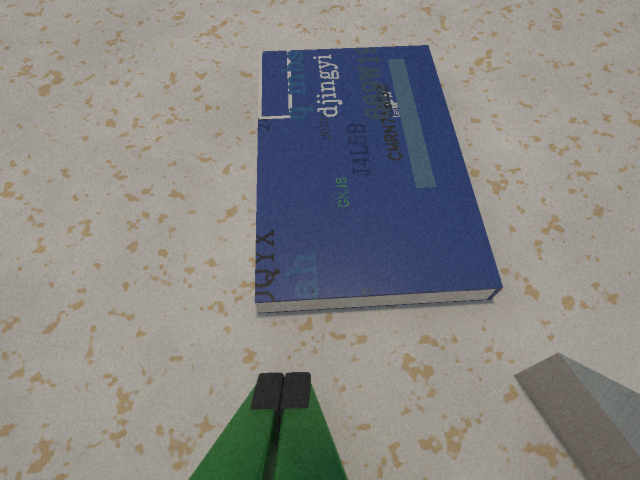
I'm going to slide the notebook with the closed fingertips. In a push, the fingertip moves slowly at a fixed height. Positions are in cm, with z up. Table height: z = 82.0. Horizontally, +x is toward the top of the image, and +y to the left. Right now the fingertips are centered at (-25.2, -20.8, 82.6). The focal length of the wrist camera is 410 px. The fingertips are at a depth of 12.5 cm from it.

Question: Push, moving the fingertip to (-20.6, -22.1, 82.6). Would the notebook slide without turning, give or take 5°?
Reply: Yes

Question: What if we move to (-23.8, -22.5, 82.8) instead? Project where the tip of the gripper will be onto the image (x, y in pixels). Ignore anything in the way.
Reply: (339, 342)

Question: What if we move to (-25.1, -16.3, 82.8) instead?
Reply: (138, 385)

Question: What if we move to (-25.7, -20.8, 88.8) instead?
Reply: (257, 352)

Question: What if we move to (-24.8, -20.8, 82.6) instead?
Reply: (285, 375)

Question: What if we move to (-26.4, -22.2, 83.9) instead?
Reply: (332, 428)
